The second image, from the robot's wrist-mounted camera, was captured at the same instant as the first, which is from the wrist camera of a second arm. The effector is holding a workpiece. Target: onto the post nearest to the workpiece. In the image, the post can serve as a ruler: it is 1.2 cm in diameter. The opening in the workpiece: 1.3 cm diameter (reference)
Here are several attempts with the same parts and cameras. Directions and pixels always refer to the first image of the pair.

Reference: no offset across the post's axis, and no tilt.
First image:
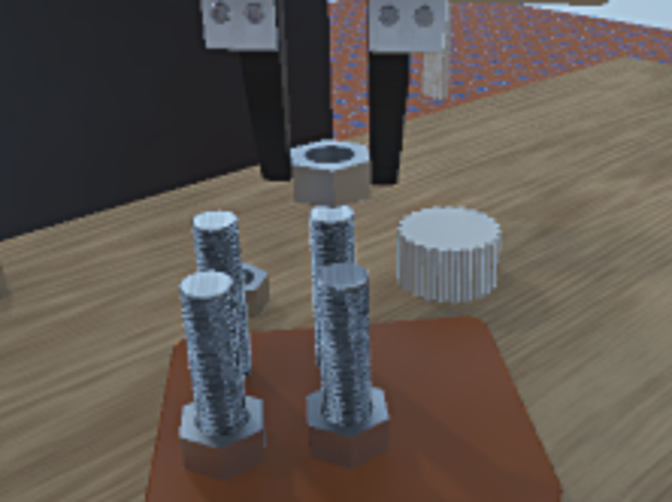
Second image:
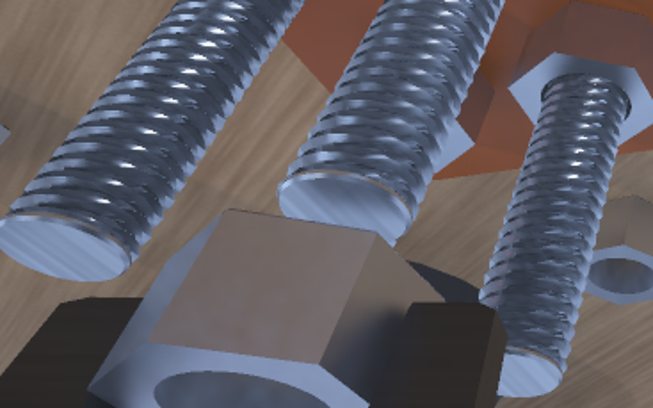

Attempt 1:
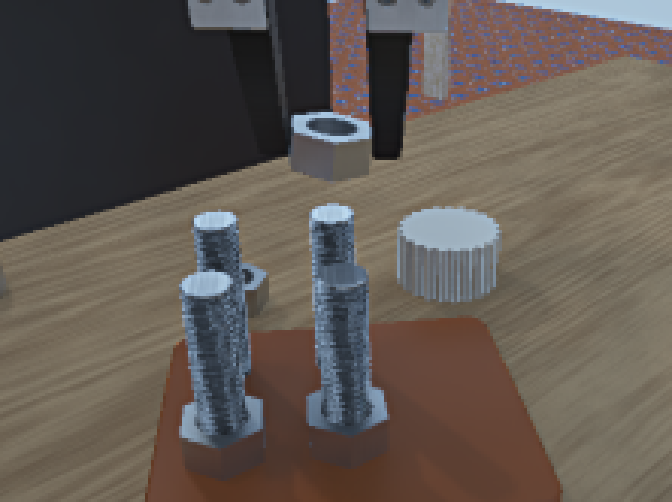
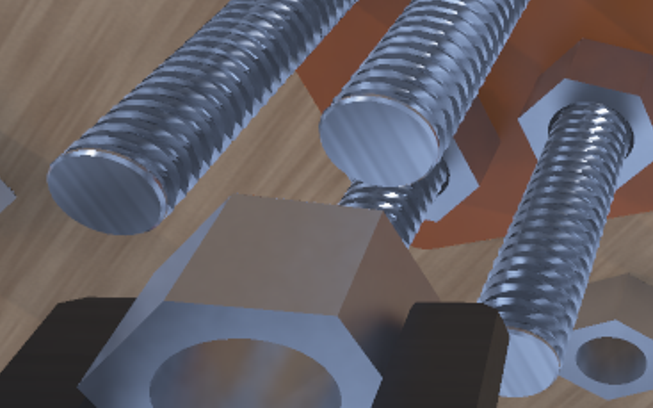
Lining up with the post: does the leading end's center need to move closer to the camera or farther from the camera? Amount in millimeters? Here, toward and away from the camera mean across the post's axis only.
2.3 mm farther
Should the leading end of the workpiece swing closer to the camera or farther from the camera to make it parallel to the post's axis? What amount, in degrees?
1.3 degrees closer
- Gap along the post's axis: 14.1 mm

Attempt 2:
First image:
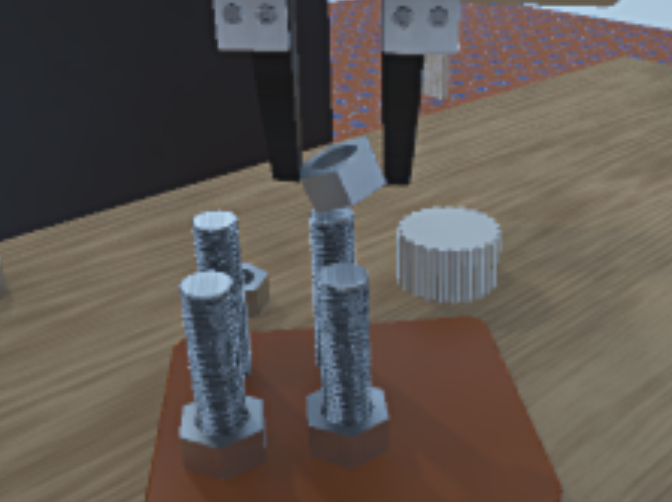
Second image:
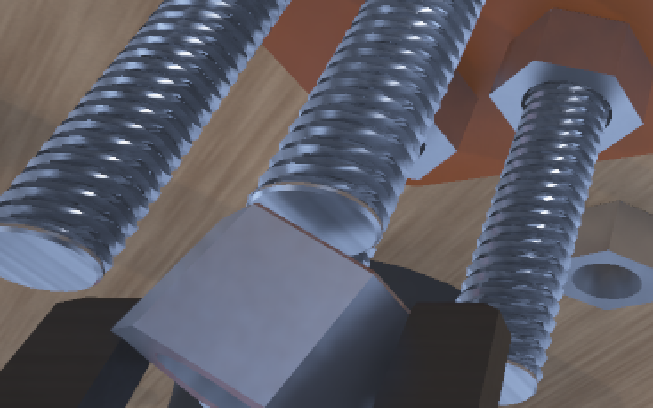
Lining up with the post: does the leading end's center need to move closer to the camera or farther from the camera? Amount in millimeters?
0.4 mm closer
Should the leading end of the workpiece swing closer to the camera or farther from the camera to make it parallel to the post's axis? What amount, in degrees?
1.9 degrees farther
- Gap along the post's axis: 5.7 mm

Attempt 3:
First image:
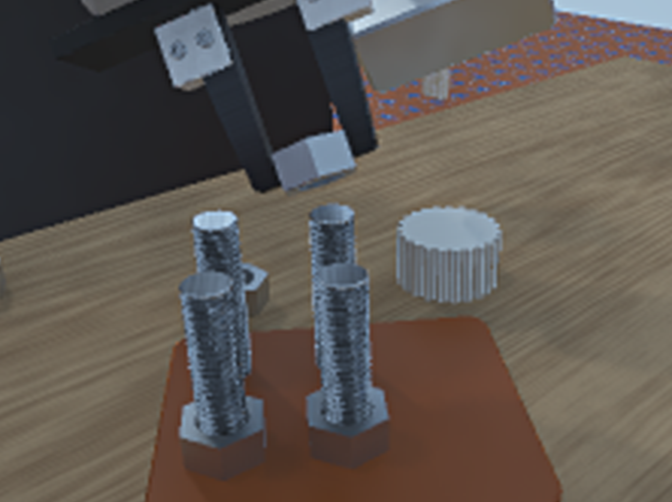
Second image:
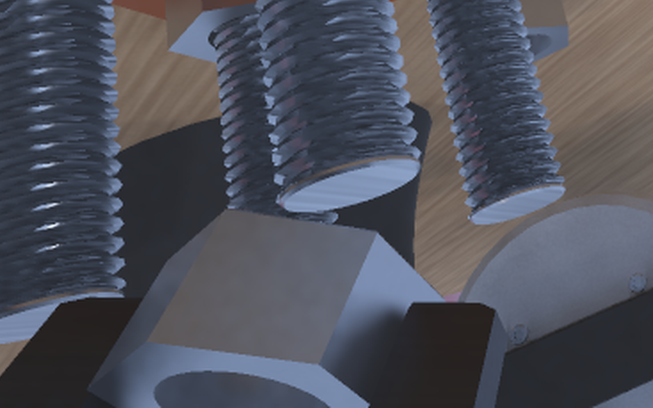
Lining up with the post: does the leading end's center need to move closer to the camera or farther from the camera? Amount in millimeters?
3.7 mm closer
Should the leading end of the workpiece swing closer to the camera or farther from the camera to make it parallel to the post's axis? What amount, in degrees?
29.2 degrees farther
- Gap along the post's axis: 7.1 mm
